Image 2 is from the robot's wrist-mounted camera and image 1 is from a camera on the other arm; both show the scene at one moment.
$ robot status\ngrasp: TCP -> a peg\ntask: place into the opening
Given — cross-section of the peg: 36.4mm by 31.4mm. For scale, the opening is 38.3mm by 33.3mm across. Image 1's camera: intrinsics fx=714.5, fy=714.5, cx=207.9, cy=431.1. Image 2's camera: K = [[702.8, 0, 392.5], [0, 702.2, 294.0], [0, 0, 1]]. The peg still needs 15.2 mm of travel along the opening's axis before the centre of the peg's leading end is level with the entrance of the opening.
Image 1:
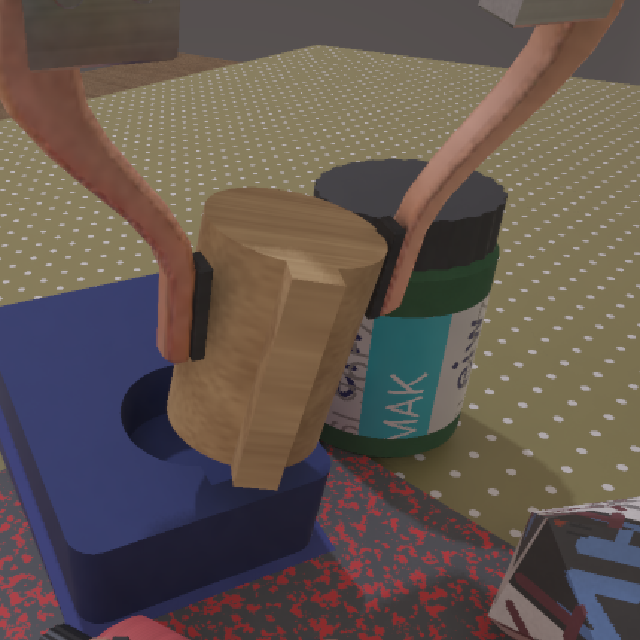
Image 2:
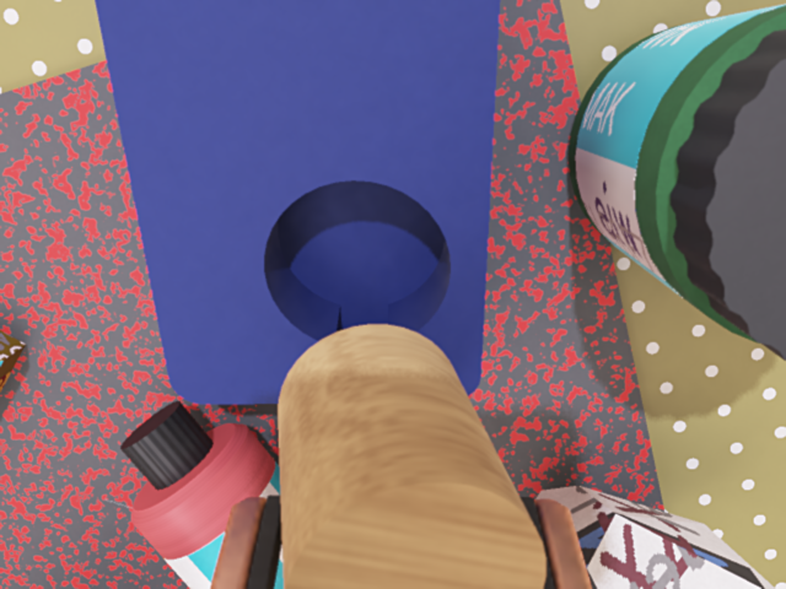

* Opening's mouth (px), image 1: (192, 411)
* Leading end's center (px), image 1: (243, 417)
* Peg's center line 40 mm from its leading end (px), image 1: (294, 231)
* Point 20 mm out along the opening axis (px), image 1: (196, 345)
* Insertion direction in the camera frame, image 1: [-0.06, 0.68, 0.73]
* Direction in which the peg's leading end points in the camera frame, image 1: [-0.18, 0.77, 0.61]
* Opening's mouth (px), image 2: (357, 270)
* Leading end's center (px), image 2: (370, 407)
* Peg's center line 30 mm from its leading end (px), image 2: (401, 526)
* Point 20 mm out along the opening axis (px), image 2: (350, 326)
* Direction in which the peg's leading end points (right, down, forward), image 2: [-0.17, -0.38, 0.91]
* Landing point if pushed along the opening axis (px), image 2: (373, 359)
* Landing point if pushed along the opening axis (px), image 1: (236, 466)
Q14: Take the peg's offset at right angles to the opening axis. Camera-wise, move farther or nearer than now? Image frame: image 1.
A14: Farther
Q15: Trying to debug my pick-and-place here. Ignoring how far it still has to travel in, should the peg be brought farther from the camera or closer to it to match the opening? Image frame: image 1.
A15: Farther
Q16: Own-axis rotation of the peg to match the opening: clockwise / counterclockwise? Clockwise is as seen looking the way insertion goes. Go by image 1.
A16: Counterclockwise
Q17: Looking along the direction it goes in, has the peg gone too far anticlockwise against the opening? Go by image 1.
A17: No
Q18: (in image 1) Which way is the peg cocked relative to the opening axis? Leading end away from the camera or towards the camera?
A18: Towards
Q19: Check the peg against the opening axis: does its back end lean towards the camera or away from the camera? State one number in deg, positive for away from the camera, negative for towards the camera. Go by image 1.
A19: 9
